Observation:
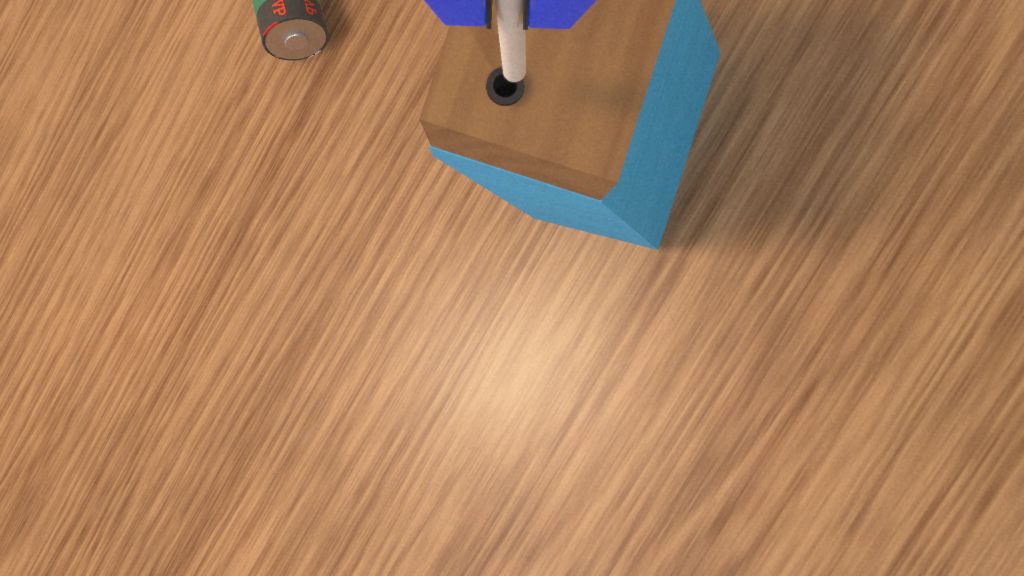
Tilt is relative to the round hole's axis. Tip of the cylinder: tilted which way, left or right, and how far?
2.5° to the right
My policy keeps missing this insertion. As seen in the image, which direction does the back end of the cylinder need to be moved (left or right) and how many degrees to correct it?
Right, 2.5 degrees
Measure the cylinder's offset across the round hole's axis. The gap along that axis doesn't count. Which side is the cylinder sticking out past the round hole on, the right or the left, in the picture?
right
